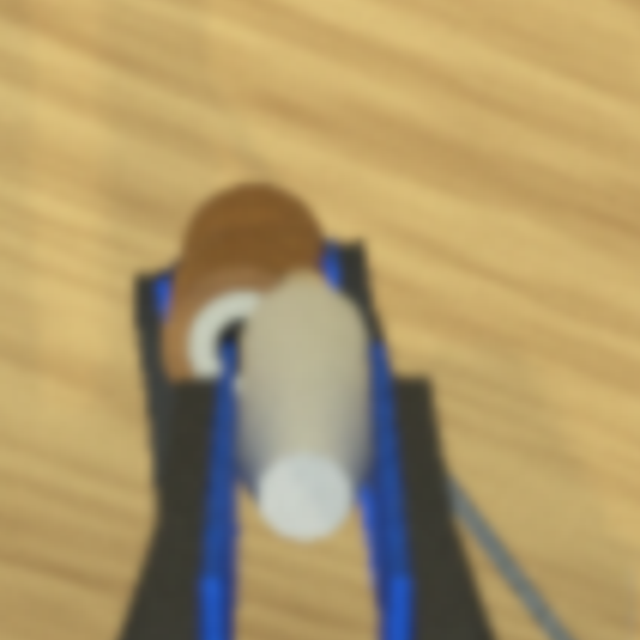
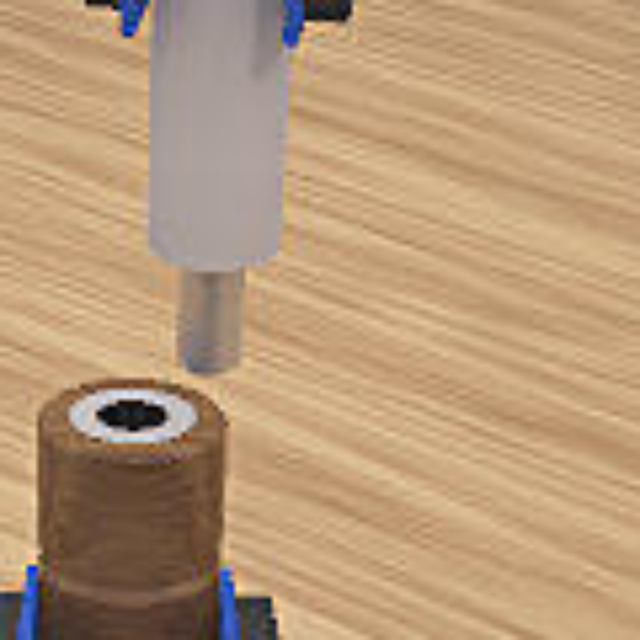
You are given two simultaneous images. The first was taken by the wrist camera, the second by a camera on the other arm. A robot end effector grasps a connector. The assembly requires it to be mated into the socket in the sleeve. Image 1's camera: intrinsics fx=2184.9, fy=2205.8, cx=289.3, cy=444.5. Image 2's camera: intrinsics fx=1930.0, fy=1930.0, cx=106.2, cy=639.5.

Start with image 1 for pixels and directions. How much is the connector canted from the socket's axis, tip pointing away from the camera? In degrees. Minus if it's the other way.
-4
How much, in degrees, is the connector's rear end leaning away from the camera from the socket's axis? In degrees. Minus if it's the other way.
4
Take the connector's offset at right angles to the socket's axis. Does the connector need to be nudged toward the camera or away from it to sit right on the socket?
Away from it
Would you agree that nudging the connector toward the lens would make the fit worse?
Yes
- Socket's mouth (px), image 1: (245, 346)
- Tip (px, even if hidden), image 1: (303, 296)
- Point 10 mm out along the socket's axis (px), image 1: (241, 380)
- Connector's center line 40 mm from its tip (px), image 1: (305, 487)
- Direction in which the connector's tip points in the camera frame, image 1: [0.00, -0.41, 0.91]
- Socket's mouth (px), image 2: (132, 415)
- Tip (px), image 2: (208, 365)
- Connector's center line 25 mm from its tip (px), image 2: (220, 70)
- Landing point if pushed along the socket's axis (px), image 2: (207, 393)
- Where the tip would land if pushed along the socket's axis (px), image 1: (303, 288)
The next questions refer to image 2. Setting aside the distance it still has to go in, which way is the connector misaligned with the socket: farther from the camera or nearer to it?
Farther
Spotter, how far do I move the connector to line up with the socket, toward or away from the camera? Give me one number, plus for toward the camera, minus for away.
+4.8 mm
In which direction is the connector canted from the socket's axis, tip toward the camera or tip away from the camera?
Away
